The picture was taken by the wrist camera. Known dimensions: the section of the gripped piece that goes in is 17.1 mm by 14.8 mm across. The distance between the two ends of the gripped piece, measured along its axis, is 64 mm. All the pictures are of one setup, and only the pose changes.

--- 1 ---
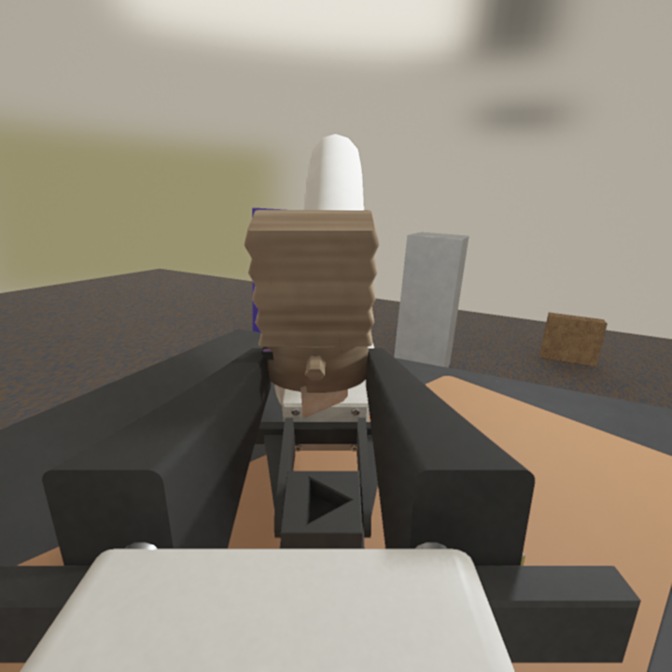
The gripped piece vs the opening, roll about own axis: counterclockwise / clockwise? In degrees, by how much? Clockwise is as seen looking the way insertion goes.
0°

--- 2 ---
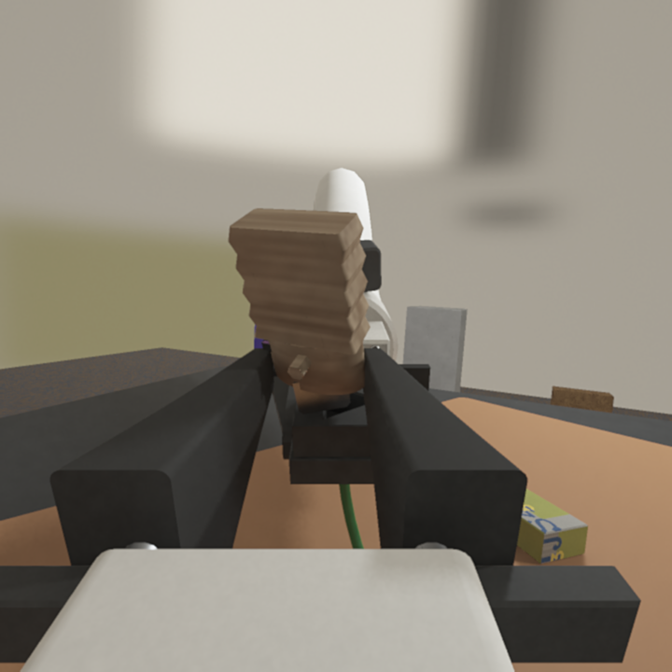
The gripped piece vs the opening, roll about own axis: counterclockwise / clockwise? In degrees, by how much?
23° clockwise

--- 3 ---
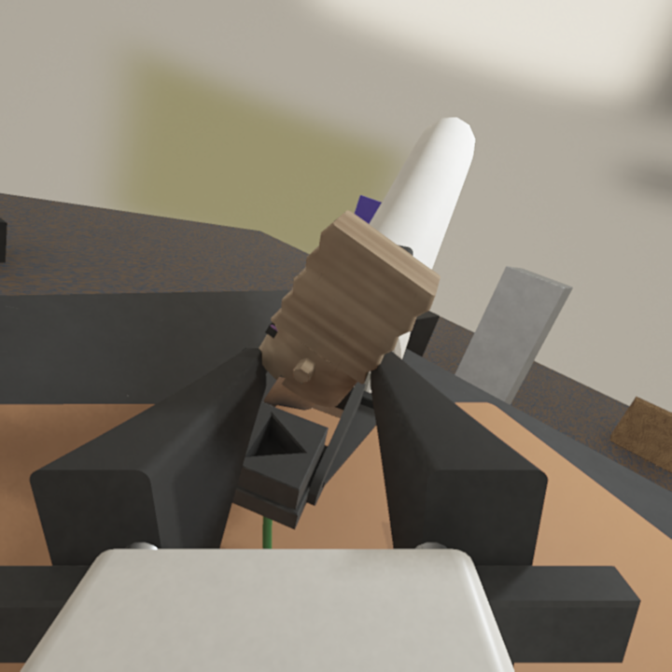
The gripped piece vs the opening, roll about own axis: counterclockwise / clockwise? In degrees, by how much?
1° clockwise

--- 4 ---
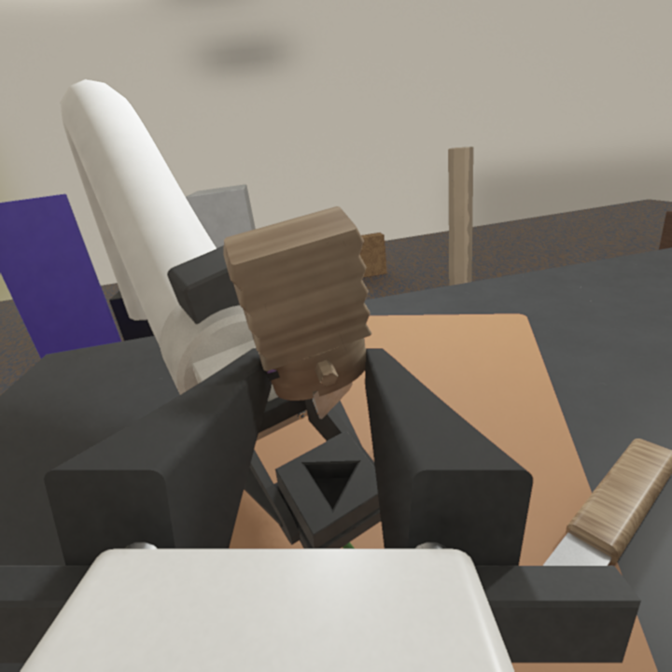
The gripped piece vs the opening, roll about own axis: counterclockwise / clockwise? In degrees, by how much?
13° clockwise

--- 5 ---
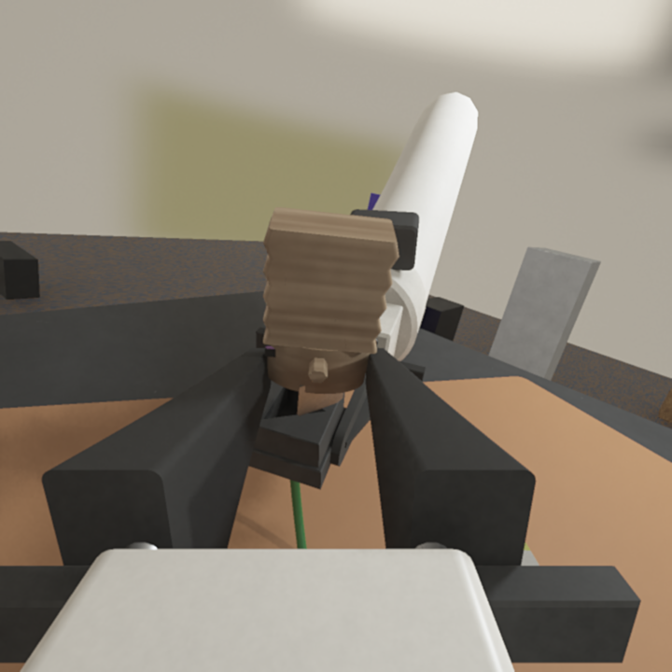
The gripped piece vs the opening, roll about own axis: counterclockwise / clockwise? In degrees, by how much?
18° counterclockwise
